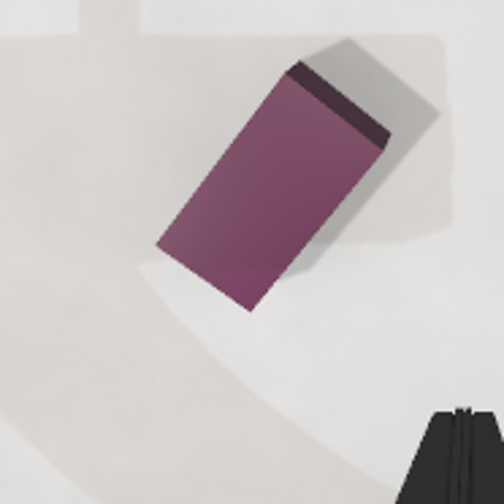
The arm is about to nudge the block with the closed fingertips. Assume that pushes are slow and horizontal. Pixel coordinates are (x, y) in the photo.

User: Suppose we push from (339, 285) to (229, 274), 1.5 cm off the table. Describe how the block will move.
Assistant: It slides, and turns clockwise by about 25° (seen from above).
